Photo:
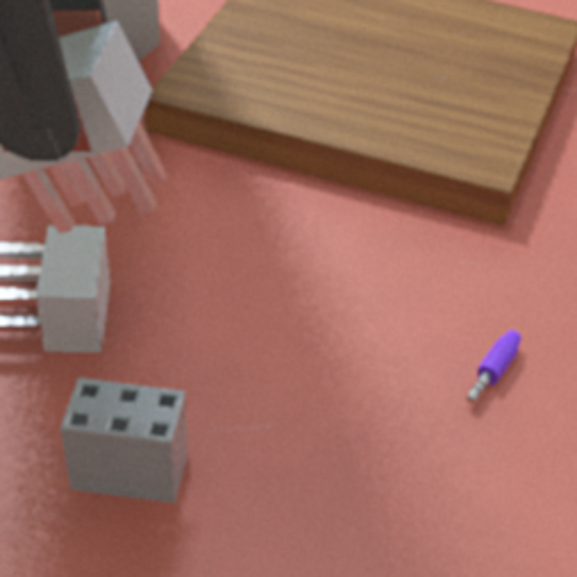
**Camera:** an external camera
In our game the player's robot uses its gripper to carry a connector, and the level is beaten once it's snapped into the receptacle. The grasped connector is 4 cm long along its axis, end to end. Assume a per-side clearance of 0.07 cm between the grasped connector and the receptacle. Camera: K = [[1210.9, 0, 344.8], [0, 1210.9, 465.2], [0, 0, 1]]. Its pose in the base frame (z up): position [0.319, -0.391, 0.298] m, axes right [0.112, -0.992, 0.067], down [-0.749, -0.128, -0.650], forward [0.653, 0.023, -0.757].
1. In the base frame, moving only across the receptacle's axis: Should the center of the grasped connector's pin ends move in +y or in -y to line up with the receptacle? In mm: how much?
+y, 1.3 mm
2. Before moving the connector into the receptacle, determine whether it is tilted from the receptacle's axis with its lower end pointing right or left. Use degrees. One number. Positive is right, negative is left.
22
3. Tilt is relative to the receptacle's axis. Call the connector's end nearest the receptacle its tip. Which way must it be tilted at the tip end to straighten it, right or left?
left
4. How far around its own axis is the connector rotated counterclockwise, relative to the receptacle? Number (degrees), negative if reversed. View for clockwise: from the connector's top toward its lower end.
0
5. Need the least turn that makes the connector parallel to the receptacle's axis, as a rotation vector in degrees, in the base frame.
[23, -1, 0]
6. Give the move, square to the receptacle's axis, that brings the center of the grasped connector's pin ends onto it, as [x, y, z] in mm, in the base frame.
[-5.3, 1.3, 0.0]
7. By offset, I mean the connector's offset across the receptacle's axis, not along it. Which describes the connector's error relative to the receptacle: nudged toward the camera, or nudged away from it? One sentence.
It's nudged away from the camera.
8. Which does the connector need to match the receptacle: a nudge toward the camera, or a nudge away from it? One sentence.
It needs a nudge toward the camera.
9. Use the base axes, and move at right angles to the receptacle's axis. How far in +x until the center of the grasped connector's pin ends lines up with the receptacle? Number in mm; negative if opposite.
-5.3
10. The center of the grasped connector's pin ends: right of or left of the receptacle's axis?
right
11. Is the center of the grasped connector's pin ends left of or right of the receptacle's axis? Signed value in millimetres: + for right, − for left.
2.8
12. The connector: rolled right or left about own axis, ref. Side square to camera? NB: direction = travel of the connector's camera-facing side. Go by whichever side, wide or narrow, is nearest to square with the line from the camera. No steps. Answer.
left
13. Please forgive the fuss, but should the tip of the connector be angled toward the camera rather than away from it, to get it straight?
No
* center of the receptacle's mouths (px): (123, 408)
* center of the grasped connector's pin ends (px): (113, 204)
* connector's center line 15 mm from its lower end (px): (86, 156)
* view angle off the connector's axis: 63 deg
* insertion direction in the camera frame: [-0.07, 0.65, 0.76]
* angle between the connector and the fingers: 16 deg
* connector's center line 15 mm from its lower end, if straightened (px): (108, 155)
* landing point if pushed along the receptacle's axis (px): (132, 396)
